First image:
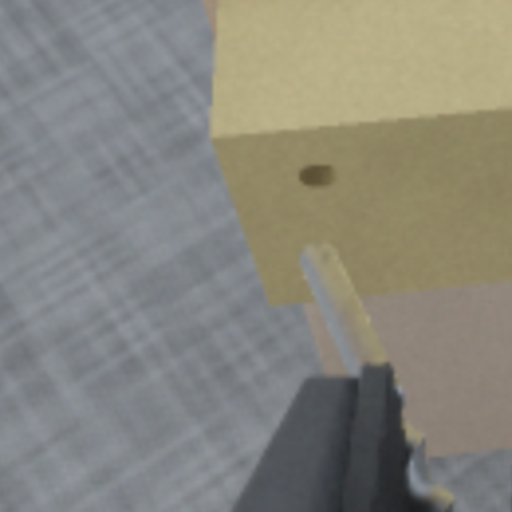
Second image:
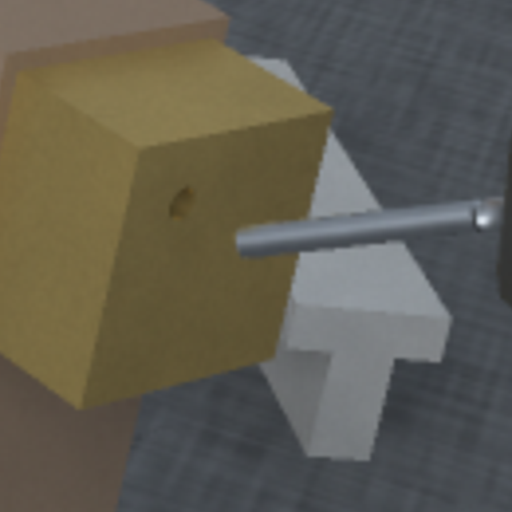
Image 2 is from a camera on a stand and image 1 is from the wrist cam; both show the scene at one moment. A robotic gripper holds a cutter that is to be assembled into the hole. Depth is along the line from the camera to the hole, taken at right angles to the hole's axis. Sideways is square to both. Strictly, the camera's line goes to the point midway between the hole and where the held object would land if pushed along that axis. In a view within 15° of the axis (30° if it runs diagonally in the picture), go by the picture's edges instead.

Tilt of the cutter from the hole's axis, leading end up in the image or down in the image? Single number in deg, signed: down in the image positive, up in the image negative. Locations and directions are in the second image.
33.7

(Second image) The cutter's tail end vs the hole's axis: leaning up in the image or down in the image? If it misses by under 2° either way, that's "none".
up
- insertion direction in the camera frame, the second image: [-0.66, -0.30, 0.69]
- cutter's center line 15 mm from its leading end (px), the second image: (376, 227)
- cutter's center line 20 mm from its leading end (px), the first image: (368, 365)
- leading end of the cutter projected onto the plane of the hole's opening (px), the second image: (181, 205)
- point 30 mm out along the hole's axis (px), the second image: (400, 344)
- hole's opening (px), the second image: (182, 203)
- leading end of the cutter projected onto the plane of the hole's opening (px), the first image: (318, 177)
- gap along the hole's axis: 8 mm
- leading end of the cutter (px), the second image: (240, 243)
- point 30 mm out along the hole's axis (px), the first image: (314, 485)
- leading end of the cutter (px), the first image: (317, 256)
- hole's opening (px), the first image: (318, 176)

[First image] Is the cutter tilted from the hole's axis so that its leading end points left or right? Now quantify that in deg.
11.4° left

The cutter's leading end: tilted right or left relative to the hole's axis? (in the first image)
left
